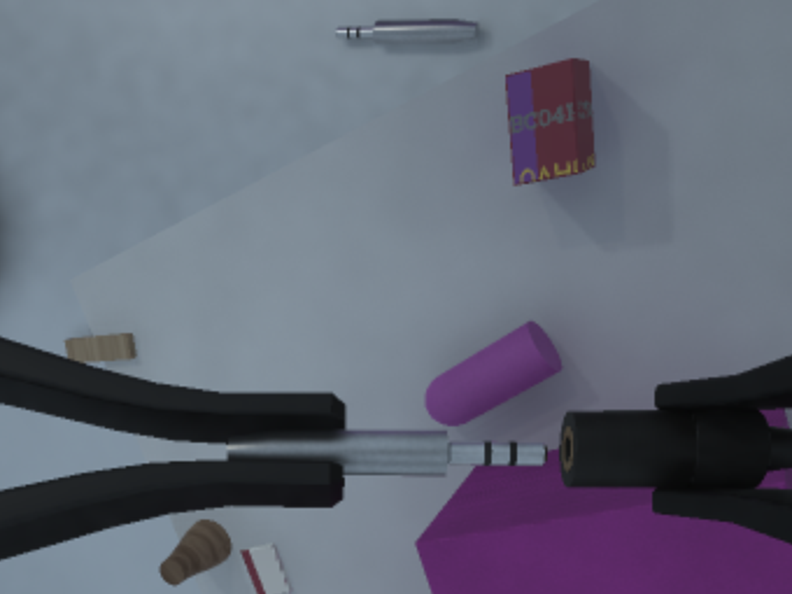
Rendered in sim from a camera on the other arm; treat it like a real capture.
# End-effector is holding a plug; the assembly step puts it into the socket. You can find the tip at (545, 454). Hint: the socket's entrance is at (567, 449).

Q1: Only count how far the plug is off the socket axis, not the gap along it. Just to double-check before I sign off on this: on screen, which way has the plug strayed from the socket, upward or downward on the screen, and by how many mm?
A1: Downward, 0.7 mm
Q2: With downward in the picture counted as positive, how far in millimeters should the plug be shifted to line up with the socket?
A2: -0.7 mm
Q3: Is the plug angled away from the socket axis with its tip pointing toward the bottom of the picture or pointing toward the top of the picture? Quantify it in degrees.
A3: Down, 1°
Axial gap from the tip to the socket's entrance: 0.27 cm
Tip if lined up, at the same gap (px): (547, 449)
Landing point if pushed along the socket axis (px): (565, 454)
